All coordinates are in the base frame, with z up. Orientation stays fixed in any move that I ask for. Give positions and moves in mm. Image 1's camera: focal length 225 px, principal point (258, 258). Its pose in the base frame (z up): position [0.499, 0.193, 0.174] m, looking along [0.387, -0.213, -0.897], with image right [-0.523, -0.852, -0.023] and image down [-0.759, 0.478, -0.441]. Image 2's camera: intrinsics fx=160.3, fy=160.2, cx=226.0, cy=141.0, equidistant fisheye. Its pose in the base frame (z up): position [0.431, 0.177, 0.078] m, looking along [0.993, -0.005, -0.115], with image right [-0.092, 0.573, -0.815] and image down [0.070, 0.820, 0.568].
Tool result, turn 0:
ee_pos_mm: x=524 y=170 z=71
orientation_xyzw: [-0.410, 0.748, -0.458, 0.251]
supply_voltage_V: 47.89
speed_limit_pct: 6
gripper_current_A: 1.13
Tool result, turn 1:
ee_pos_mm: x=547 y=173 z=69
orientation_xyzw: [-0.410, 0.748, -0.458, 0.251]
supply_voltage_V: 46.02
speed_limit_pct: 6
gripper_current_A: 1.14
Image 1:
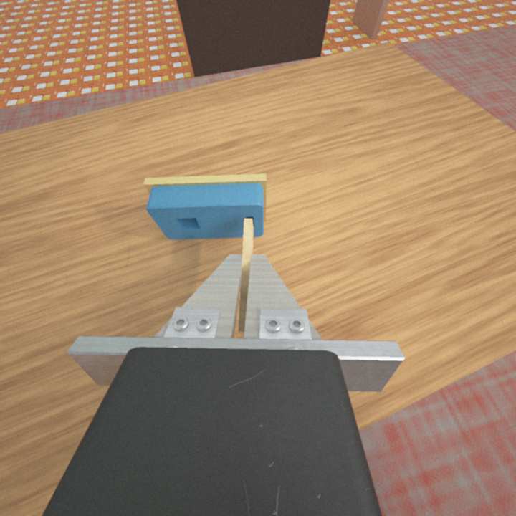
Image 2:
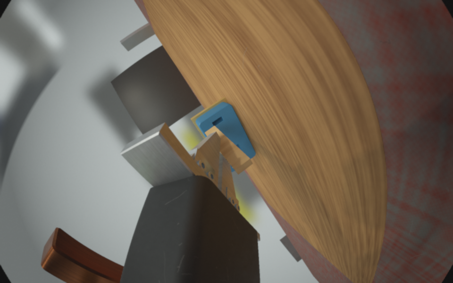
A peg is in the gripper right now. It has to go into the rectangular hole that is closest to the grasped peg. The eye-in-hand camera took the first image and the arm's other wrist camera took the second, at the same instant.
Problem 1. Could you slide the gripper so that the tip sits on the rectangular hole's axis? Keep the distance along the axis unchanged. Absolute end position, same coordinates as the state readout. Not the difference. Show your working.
Now at x=547 y=173 z=69
Move by x=0 y=0 z=-11
x: 547 + 0 = 547
y: 173 + 0 = 173
z: 69 - 11 = 58
Answer: x=547 y=173 z=58
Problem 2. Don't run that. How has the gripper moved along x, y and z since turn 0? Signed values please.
x=23 y=3 z=-2
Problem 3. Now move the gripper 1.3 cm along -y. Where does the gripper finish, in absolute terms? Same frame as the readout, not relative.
x=547 y=160 z=69
